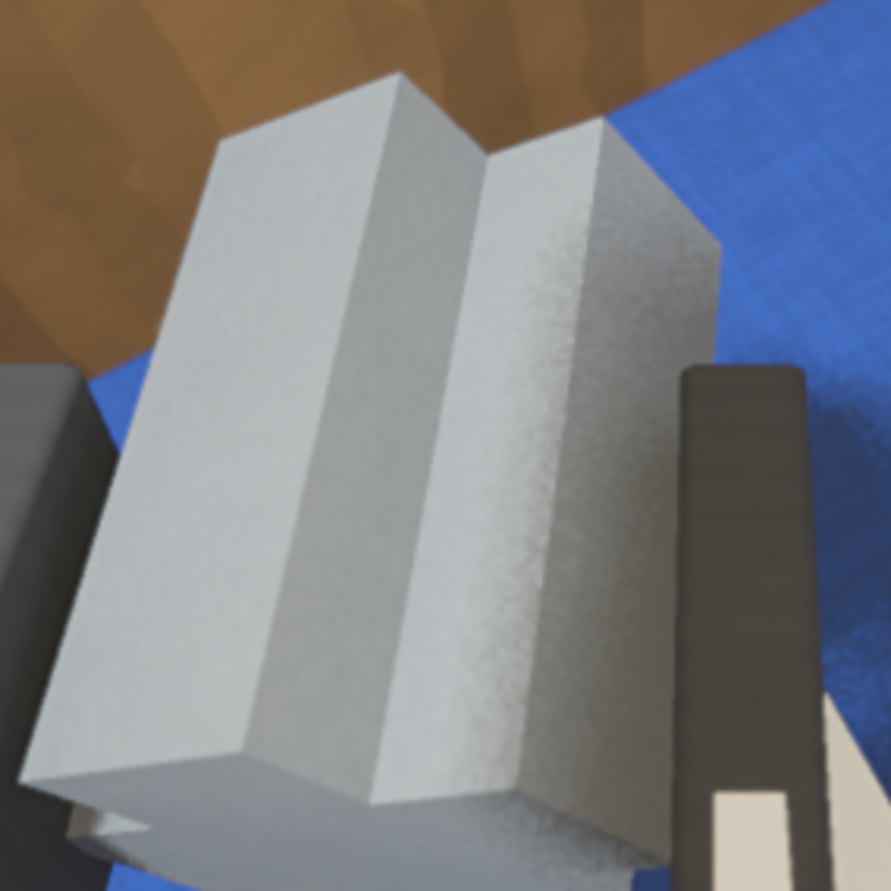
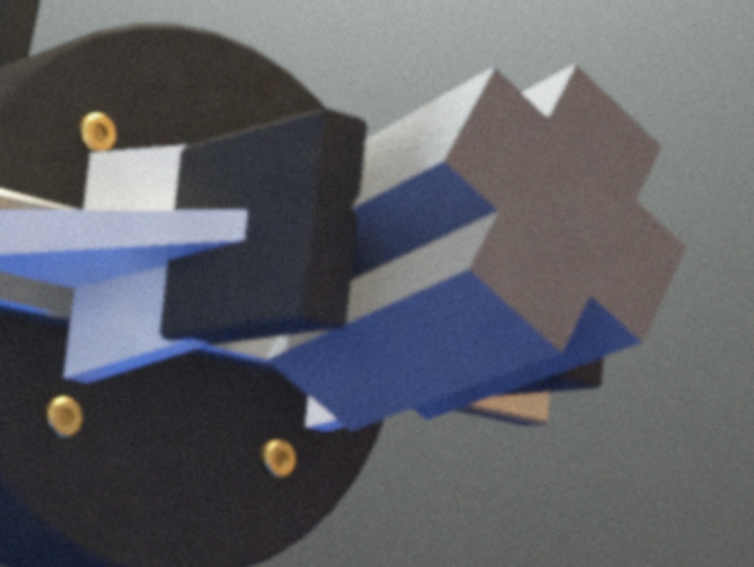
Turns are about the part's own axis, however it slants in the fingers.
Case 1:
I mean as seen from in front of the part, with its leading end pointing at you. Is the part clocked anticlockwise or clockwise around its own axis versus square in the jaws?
Clockwise
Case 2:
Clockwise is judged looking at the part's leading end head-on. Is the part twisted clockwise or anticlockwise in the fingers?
Clockwise
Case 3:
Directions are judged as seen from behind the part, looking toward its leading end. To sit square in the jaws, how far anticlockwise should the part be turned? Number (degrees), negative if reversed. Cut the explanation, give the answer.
-30
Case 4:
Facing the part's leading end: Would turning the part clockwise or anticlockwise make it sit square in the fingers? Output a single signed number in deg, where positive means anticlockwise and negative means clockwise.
30
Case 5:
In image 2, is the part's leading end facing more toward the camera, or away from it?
Toward
